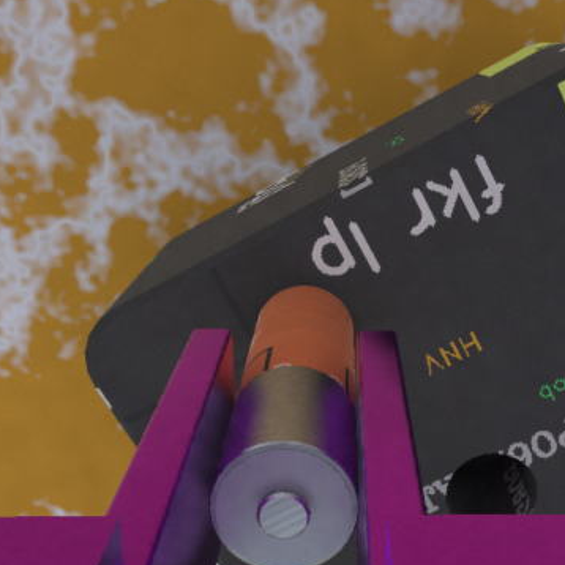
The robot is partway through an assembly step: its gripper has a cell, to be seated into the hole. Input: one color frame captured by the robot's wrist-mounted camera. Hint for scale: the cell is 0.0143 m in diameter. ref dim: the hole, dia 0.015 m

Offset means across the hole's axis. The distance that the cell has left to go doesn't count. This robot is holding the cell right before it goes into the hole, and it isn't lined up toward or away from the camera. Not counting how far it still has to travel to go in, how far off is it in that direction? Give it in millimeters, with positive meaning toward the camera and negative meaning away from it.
+32 mm
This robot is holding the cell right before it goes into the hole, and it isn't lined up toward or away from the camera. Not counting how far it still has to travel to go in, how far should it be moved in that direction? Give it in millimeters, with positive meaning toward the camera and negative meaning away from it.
-32 mm
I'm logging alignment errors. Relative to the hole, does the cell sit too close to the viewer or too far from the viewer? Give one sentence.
It sits too close to the viewer.
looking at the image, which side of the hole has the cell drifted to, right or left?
left
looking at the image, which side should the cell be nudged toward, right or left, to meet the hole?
right
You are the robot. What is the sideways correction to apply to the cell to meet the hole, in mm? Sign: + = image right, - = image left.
+25 mm
